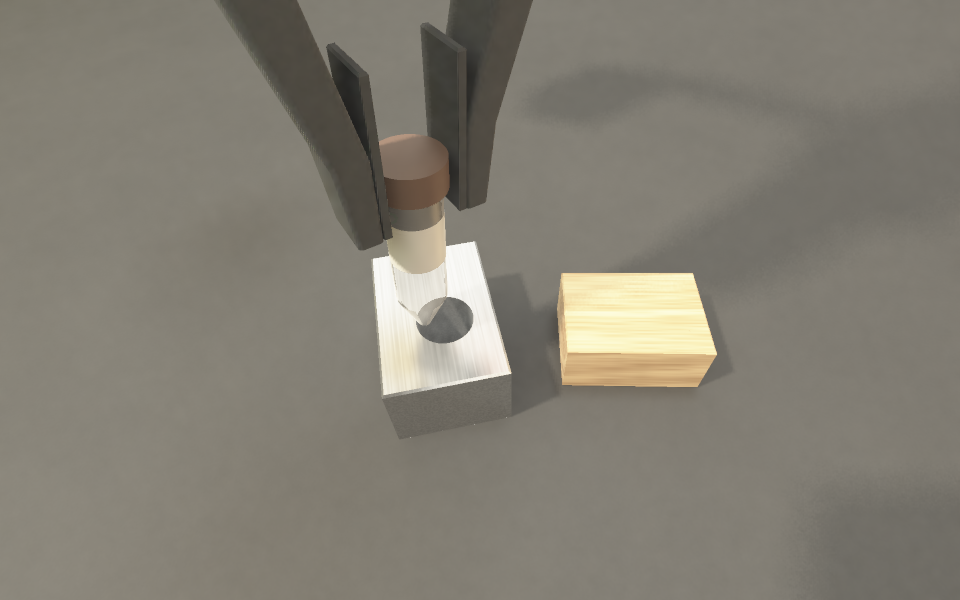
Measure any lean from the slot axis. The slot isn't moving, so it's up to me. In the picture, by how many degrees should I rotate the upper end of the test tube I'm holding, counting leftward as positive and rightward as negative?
4°
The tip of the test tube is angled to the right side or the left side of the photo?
It is angled to the left side.
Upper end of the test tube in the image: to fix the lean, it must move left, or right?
left
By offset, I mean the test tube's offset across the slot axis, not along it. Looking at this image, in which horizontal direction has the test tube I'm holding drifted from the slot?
To the left.
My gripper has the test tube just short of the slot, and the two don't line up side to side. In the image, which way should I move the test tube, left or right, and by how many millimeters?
Right, 6 mm
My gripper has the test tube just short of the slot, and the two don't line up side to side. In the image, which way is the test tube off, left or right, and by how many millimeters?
Left, 6 mm
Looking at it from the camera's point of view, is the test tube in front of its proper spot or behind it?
front
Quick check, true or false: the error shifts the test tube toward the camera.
True
